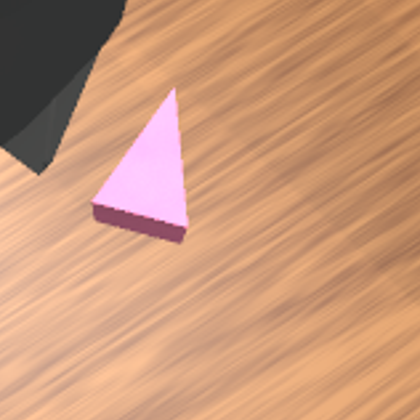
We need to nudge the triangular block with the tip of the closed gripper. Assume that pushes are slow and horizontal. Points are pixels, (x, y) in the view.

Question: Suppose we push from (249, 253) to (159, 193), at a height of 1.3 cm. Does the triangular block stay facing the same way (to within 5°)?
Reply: No
